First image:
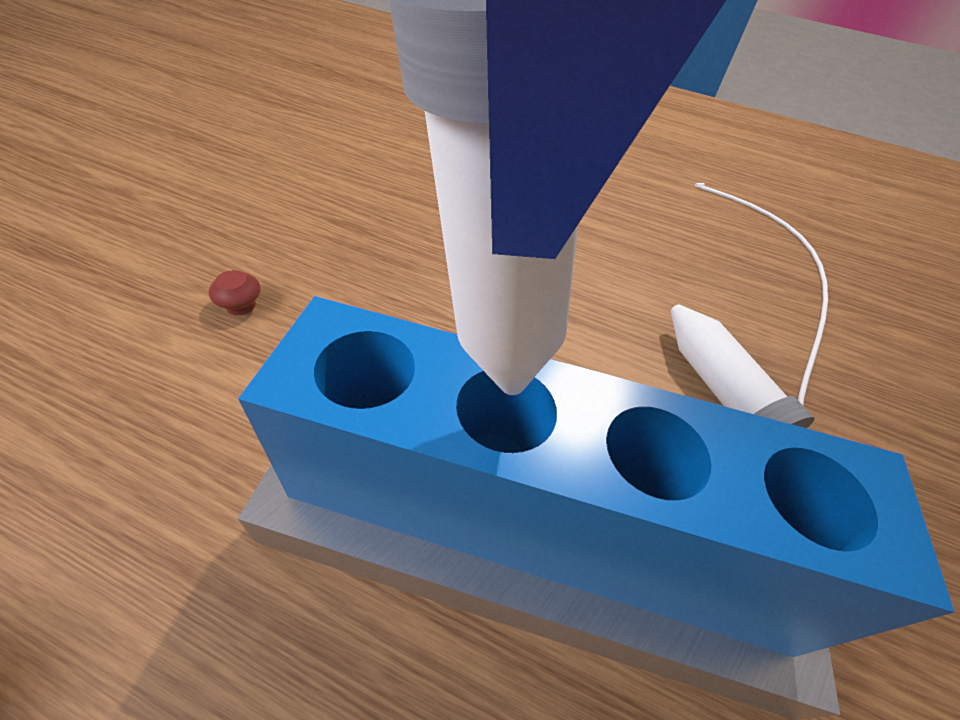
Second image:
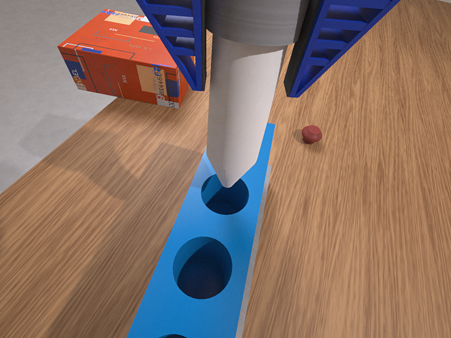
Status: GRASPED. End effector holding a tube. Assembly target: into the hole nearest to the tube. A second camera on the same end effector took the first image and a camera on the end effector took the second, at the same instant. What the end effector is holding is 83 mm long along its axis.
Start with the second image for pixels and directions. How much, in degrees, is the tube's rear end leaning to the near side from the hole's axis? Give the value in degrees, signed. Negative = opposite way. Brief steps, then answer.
Tip at (227, 183)
50 mm back along its center line: (241, 95)
If it were straight, that would be at (242, 107)
The difference has a component of 13.2 px to the far side
At about 1.73 px/mm, that's 13.2 / 1.73 = 7.6 mm
Its rear end leans asin(7.6 / 50) = 9° that way, so its tip points to the near side
So: -9

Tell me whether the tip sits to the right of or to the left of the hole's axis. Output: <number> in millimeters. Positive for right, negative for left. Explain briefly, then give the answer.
Tip at (227, 183), hole at (225, 192)
Gap along the axis ≈ 9.9 mm
Pushed straight in, it lands at (225, 192)
Its miss has a component of 0.1 px right
Scale that way ≈ 1.78 px/mm
Offset = 0.1 / 1.78 = 0.1 mm
So: 0.1
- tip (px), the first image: (512, 385)
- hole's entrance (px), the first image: (507, 407)
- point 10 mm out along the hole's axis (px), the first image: (512, 385)
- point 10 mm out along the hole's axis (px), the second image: (226, 183)
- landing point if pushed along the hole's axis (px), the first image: (507, 407)
